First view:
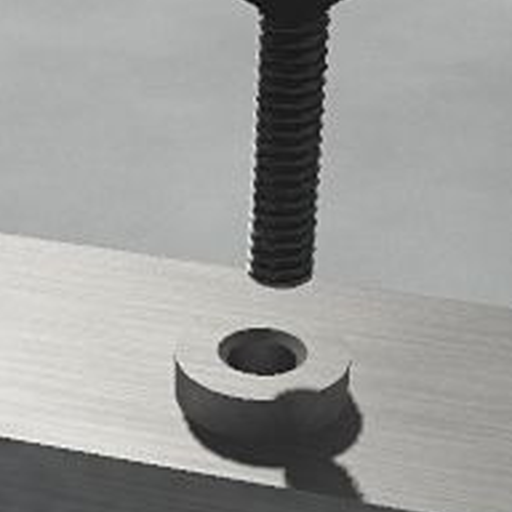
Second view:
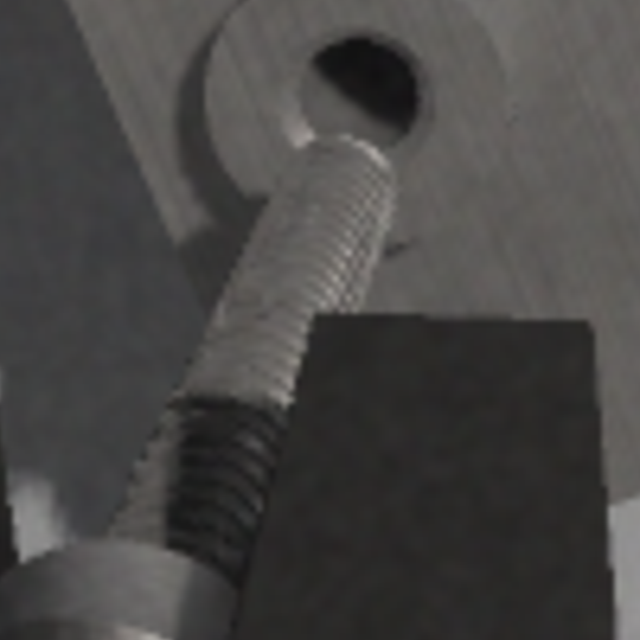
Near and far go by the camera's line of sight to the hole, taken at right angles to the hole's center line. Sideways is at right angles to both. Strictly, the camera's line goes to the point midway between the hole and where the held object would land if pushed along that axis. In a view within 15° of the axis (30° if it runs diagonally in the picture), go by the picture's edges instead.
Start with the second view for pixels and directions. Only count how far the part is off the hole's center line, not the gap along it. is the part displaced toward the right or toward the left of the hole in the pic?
toward the right

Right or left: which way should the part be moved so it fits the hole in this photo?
left

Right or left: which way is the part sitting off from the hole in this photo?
right

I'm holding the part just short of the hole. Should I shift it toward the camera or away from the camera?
I should shift it toward the camera.

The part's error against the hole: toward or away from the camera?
Away
